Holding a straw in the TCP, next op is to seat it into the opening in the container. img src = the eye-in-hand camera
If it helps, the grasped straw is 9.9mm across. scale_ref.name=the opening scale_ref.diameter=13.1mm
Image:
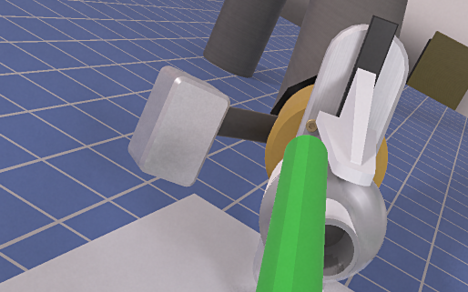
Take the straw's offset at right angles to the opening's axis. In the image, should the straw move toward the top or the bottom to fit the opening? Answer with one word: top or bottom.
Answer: bottom
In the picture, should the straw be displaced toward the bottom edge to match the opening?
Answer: Yes
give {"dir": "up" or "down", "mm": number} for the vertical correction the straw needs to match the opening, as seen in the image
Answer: {"dir": "down", "mm": 24.1}
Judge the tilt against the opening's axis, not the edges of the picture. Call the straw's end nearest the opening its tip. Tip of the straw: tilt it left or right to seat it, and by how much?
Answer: Left by 3°
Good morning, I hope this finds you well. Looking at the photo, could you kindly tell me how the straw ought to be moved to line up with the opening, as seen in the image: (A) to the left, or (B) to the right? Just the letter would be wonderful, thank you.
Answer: B
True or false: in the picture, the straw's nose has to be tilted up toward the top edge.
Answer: False
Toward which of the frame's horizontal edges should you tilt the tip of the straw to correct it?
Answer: Toward the bottom edge
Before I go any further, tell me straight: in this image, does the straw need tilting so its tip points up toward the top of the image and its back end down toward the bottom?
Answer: No
